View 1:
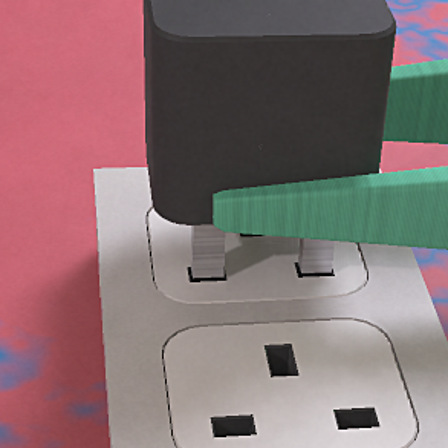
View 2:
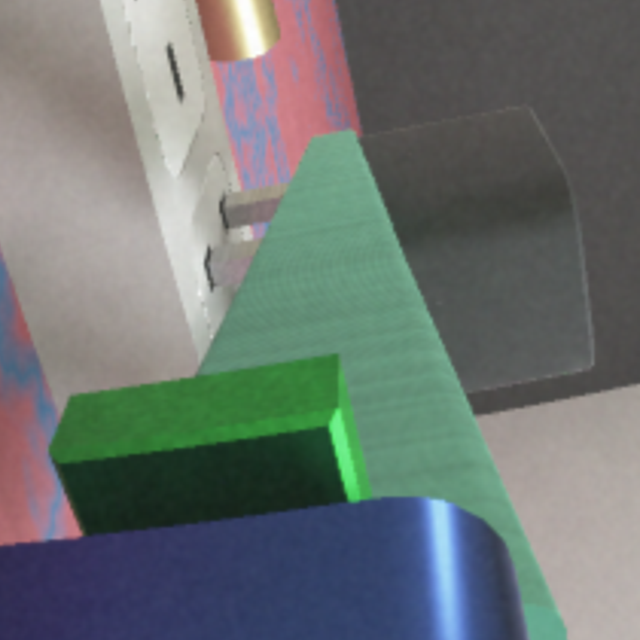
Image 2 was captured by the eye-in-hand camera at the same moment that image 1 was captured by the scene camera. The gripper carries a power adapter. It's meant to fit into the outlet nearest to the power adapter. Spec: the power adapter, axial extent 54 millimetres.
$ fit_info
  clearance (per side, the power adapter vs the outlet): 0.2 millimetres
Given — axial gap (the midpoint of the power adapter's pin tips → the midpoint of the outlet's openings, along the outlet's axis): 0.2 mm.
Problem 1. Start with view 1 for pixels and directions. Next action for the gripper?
It's lined up and straight, so push it straight in.
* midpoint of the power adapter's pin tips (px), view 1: (255,244)
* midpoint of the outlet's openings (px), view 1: (254,244)
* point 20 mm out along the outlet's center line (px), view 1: (258,161)
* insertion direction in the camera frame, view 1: [-0.06, 0.76, 0.65]
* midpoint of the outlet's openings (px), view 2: (231,290)
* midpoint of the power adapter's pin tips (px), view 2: (232,290)
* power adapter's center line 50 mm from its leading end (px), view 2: (535,234)
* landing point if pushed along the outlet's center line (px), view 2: (231,290)
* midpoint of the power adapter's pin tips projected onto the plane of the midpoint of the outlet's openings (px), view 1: (255,244)
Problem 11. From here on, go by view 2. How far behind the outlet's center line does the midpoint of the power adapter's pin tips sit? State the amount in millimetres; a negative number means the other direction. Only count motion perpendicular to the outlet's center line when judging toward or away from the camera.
-0.1
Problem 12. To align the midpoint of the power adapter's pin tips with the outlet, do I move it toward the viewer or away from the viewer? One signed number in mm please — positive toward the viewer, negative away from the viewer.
-0.1
